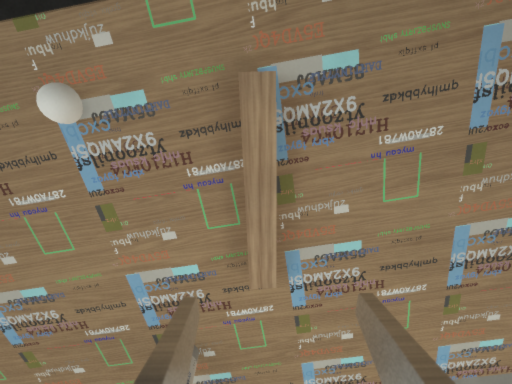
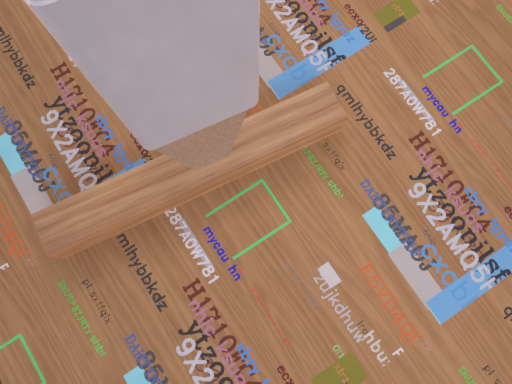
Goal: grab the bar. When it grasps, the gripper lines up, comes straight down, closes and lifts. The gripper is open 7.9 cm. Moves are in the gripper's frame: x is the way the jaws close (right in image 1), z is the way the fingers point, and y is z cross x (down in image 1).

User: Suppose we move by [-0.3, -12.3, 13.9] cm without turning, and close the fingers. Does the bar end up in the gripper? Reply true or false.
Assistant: true

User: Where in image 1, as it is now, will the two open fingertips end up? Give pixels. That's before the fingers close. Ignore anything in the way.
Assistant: [215, 68] and [306, 67]

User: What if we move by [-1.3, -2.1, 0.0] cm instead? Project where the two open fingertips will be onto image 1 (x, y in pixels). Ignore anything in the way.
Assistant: [165, 271] and [334, 268]

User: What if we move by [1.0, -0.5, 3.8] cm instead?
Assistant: [225, 252] and [348, 250]

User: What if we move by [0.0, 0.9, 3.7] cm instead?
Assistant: [212, 271] and [331, 269]

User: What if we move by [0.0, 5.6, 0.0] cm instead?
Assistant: [208, 380] and [344, 378]

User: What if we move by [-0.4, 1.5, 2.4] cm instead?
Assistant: [202, 293] and [330, 290]

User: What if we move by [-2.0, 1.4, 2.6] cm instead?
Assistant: [177, 290] and [305, 288]

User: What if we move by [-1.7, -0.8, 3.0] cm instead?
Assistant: [179, 257] and [310, 255]
